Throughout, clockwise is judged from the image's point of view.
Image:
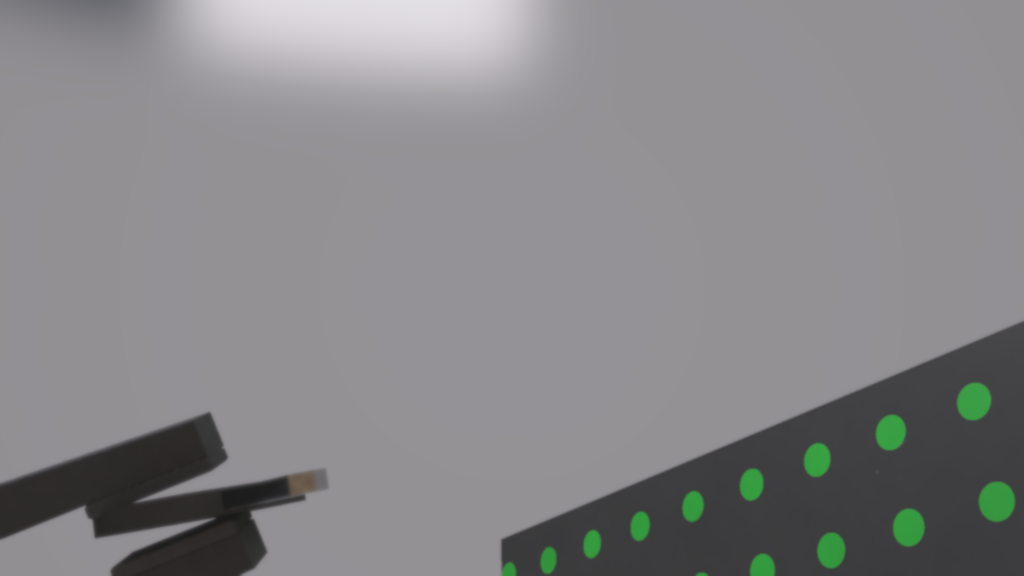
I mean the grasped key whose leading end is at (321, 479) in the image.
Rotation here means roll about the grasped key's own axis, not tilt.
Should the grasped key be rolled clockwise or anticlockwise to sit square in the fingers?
Anticlockwise
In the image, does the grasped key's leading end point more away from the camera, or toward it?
Toward
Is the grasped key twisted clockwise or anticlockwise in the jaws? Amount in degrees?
Clockwise, 16 deg
